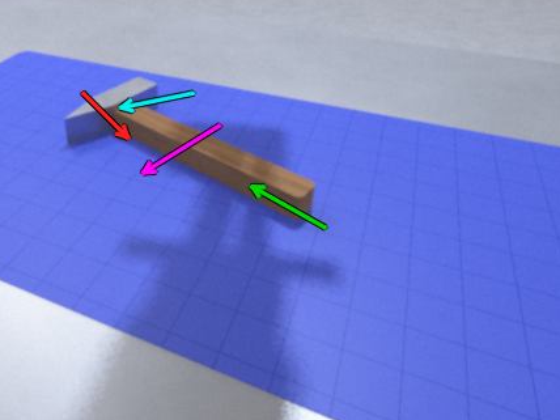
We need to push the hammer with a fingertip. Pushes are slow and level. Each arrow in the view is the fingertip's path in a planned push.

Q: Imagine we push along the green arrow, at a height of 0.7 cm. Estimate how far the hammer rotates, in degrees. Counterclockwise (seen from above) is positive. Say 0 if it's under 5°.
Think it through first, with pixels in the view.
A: The push goes from (325, 227) to (252, 186).
In the view, it goes mostly left.
The center of mass is at (126, 111).
The push's line passes through the center of mass.
Pushing left, through the center of mass, slides it with almost no turn.
Answer: 0
